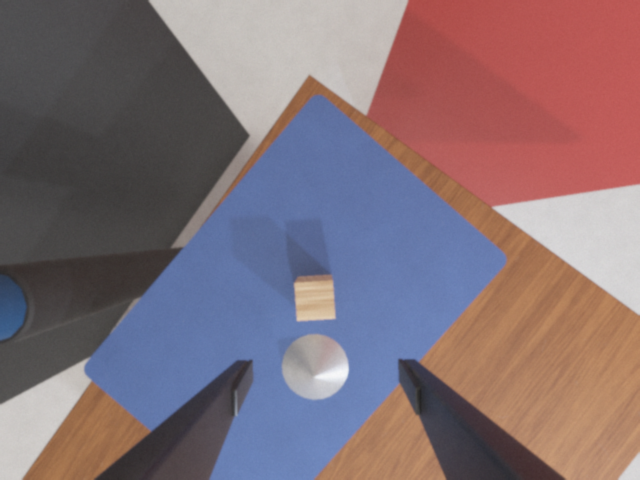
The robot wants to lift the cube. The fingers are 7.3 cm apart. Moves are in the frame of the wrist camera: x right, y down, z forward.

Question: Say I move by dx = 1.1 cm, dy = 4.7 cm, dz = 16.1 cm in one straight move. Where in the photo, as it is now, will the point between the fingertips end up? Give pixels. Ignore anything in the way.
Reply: (332, 344)

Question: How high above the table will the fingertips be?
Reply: 2.1 cm

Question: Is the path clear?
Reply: Yes
